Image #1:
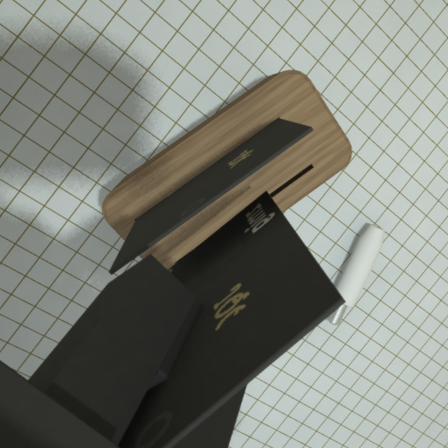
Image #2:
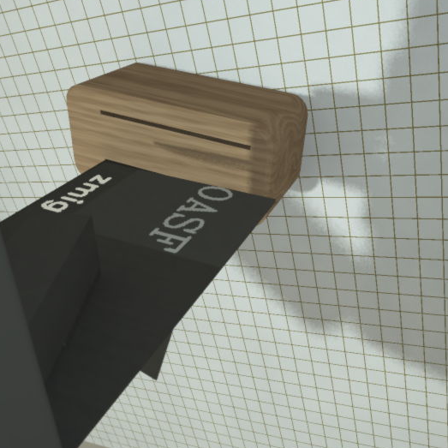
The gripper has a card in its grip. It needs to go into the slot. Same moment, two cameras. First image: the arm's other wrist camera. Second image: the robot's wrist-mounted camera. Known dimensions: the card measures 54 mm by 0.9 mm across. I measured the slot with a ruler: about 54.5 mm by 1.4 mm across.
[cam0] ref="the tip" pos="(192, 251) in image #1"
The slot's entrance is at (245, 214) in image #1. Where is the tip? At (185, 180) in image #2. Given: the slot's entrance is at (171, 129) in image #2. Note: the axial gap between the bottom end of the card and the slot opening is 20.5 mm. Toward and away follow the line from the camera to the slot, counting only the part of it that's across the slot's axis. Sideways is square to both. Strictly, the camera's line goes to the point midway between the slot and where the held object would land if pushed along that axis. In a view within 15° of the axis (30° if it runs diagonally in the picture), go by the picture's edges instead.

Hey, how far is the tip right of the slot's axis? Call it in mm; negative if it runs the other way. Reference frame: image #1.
-16
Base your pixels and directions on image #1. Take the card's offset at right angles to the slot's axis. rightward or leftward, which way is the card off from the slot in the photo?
leftward
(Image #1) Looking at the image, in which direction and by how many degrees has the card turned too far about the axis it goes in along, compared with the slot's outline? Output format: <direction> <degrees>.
counterclockwise 3
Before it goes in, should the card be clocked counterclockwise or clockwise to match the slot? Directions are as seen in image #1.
clockwise
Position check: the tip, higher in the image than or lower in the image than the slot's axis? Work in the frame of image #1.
lower
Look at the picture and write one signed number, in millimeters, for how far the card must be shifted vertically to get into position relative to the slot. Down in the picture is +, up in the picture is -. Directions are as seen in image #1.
-5 mm
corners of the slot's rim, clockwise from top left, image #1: (176, 261), (309, 165), (311, 168), (179, 264)
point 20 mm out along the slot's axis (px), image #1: (250, 228)
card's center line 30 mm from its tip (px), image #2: (121, 232)
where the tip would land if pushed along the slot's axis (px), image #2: (218, 154)
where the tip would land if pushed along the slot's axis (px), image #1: (193, 234)
